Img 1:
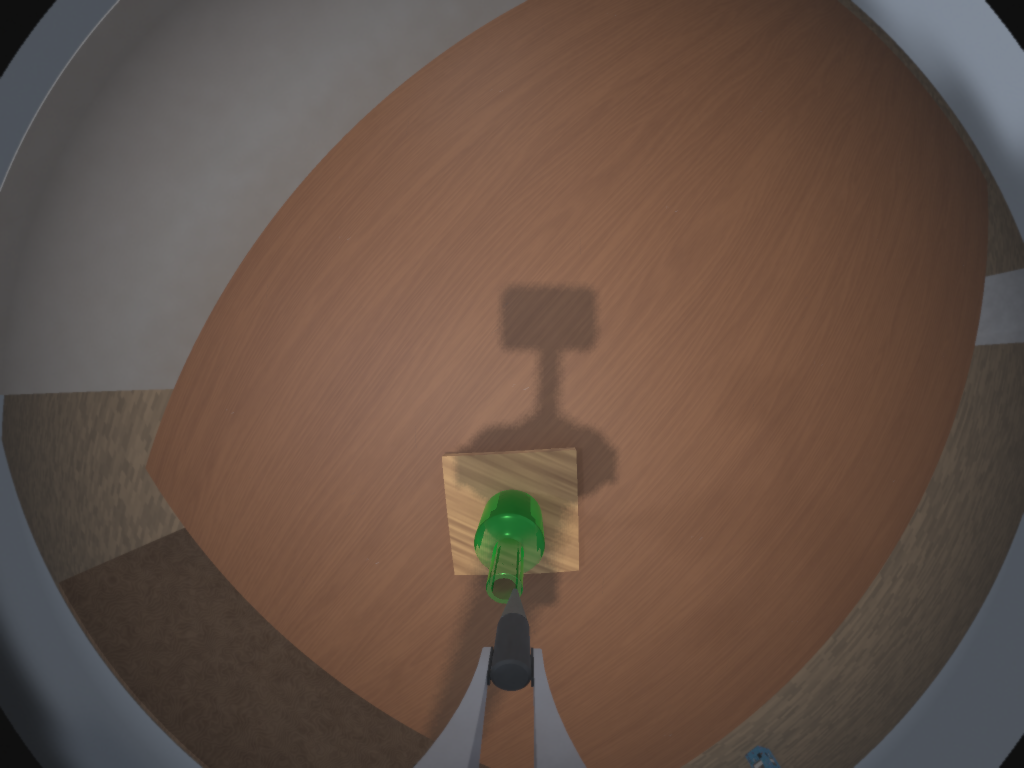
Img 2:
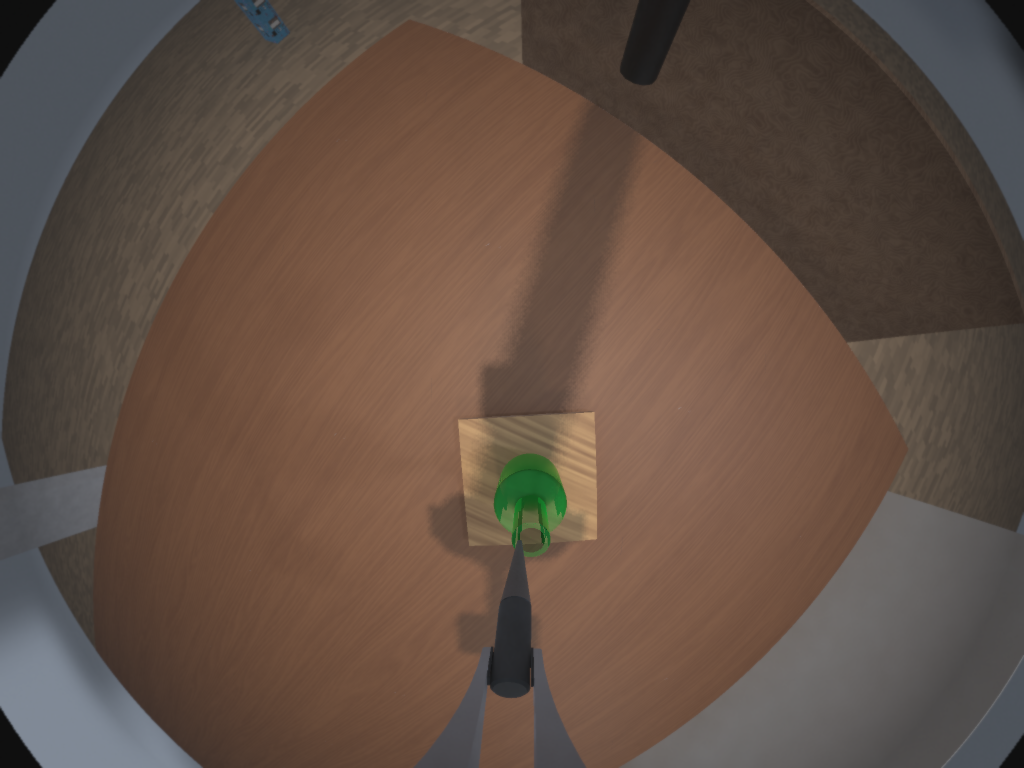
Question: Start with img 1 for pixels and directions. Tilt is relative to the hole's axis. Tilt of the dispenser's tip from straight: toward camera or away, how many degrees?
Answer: Away, 12°
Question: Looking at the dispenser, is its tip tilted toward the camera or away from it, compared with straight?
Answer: away
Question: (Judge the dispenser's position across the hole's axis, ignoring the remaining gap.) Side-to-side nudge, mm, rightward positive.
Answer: -5.4 mm
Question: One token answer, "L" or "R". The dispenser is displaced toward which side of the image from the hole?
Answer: R
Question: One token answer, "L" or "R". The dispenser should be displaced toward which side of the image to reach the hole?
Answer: L
